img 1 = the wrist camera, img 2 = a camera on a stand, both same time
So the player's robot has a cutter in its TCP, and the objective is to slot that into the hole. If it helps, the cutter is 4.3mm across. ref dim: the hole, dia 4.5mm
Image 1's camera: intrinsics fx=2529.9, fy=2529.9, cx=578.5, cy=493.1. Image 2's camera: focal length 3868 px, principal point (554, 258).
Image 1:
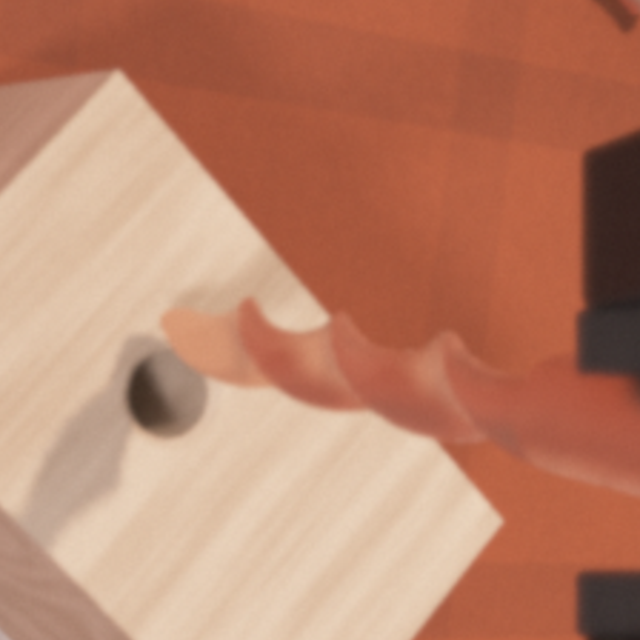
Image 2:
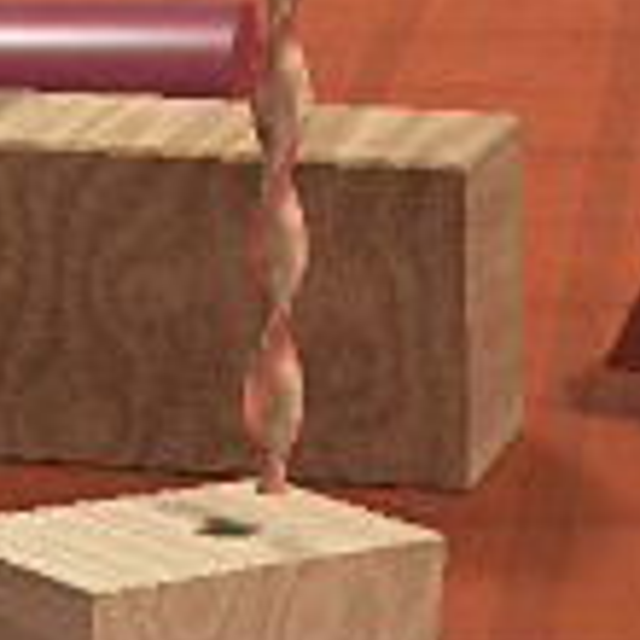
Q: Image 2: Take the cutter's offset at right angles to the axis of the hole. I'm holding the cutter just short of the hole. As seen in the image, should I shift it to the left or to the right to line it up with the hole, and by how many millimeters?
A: To the left, 3 mm
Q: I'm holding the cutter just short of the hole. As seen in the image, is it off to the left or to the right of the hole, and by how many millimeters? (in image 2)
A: To the right, 3 mm
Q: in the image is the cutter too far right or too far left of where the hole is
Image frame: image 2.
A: too far right
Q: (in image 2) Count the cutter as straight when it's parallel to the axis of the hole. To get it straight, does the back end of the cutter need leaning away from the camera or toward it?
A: Toward the camera
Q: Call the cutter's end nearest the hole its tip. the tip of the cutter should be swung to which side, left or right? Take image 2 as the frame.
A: left
